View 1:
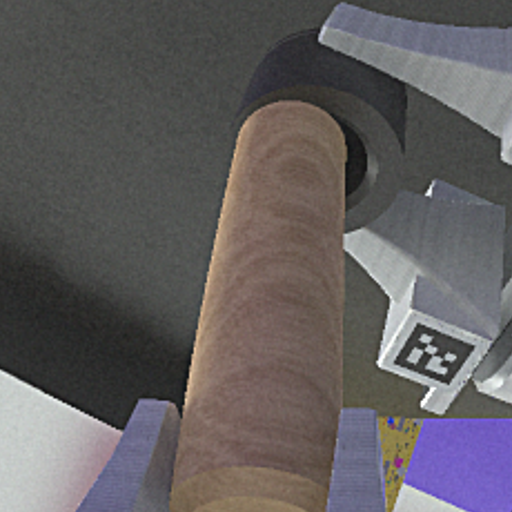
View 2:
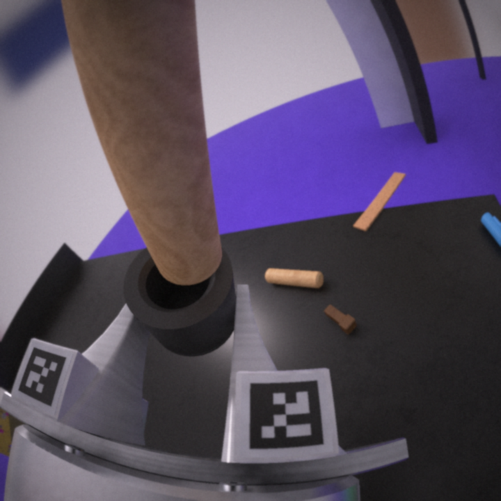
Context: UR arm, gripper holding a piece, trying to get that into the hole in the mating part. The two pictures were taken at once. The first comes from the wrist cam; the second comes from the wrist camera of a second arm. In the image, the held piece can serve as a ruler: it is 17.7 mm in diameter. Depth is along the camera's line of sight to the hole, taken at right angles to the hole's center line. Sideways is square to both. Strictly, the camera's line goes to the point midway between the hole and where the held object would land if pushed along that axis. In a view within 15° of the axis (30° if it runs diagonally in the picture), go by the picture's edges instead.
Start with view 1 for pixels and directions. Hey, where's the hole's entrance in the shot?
(312, 165)
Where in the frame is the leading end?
(292, 142)
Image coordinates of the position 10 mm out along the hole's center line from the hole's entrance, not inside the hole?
(305, 200)
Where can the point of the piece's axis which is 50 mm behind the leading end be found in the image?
(266, 374)
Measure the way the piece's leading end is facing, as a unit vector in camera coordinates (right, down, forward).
[-0.09, -0.67, 0.74]
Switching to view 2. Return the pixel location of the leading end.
(190, 259)
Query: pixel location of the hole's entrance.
(175, 275)
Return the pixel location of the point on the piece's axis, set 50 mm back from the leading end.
(137, 59)
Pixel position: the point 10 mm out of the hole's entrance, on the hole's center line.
(164, 251)
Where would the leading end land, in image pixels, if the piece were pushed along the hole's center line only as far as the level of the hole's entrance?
(190, 261)
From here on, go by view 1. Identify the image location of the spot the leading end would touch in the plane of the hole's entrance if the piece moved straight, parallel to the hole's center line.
(292, 139)
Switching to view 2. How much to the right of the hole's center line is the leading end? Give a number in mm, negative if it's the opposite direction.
5.3
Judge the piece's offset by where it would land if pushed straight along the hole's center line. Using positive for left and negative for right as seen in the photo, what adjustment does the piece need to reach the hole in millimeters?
+5.3 mm
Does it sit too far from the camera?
Yes.
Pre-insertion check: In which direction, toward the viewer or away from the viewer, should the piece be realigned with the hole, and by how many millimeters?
Toward the viewer, 2.7 mm
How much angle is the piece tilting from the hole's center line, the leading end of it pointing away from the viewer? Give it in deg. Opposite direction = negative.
4
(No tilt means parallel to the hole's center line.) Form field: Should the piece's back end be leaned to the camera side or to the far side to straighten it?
The back end should be leaned 4° to the far side.
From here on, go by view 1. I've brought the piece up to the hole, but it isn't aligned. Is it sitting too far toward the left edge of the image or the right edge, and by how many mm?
The left edge, 4.3 mm
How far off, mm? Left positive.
4.3 mm
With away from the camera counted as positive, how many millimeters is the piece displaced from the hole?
-4.1 mm
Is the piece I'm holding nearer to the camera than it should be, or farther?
It's nearer than it should be.
